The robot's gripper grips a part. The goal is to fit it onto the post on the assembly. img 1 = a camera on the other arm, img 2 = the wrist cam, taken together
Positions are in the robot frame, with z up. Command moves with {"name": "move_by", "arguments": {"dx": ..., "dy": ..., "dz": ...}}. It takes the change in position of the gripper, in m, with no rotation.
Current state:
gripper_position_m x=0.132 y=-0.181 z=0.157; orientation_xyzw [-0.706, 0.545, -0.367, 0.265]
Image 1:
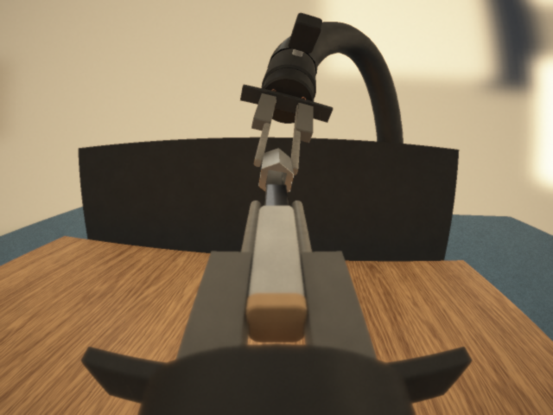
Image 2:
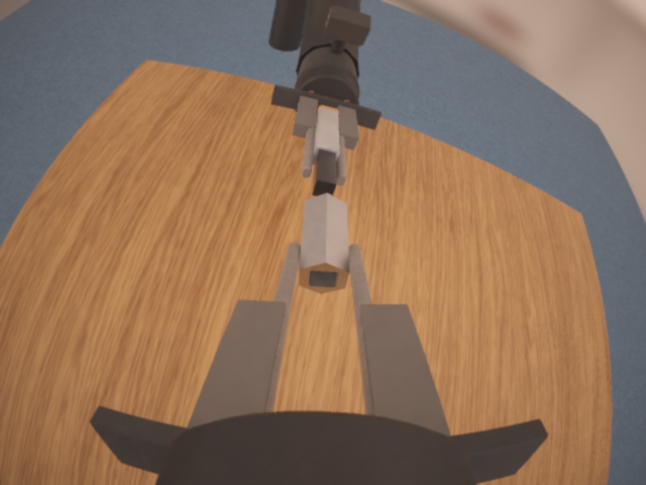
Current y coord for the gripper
-0.181

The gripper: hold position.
{"name": "move_by", "arguments": {"dx": 0.000, "dy": 0.000, "dz": 0.000}}
